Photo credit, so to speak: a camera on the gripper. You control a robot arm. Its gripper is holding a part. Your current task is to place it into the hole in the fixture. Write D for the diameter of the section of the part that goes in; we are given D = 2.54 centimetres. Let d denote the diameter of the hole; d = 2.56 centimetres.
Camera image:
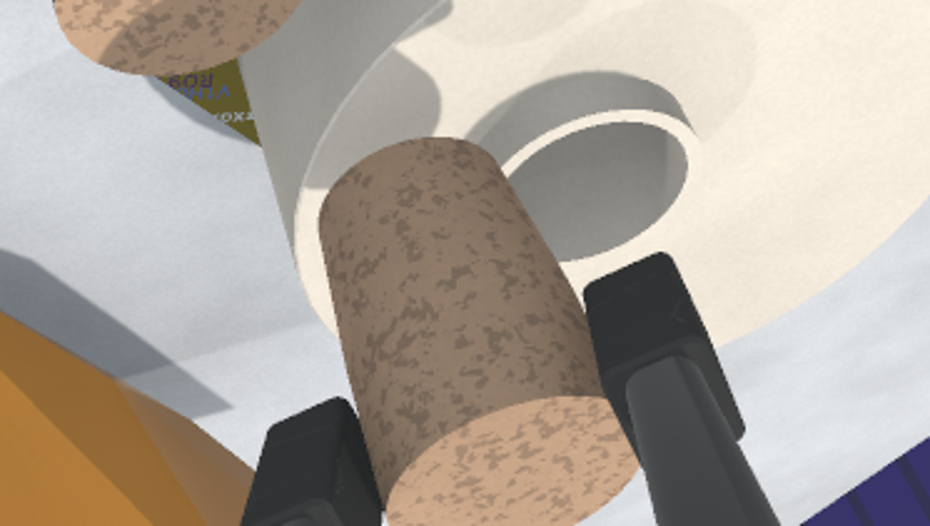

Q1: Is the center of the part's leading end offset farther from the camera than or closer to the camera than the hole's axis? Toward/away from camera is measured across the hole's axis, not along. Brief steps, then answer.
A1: Leading end at x=411, y=207, hole at x=589, y=195
Gap along the axis ≈ 5.8 mm
Pushed straight in, it lands at x=398, y=170
Its miss has a component of 95.3 px closer to the camera
Scale that way ≈ 5.18 px/mm
Offset = 95.3 / 5.18 = 18.4 mm
Answer: closer
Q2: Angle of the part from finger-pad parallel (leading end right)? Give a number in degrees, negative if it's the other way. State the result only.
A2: -3
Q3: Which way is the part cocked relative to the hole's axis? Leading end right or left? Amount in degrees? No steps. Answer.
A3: left, 2°
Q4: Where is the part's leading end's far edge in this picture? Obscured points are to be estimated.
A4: x=437, y=261
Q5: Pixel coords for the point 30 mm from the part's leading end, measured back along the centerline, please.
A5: x=493, y=418
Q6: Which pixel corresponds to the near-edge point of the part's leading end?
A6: x=382, y=148
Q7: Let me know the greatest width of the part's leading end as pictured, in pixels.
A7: 193 px
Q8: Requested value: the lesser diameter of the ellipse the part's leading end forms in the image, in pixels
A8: 125 px
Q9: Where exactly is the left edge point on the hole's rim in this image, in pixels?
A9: x=493, y=234
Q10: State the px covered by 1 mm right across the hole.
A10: 8.1
